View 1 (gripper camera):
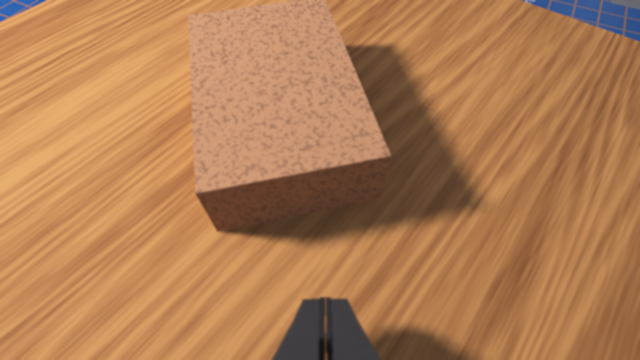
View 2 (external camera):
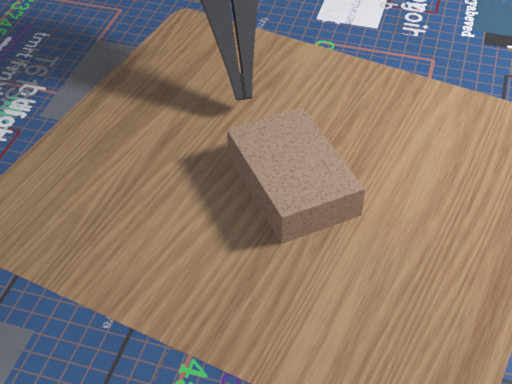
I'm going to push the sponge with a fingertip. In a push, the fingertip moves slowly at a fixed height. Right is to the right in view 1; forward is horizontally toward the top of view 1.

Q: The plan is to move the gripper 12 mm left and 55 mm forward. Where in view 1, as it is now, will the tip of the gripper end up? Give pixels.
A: (292, 159)

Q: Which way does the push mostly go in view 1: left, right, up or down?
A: up

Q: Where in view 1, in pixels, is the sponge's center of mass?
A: (277, 99)

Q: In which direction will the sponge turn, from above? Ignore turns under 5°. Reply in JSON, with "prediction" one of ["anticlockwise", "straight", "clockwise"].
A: {"prediction": "straight"}
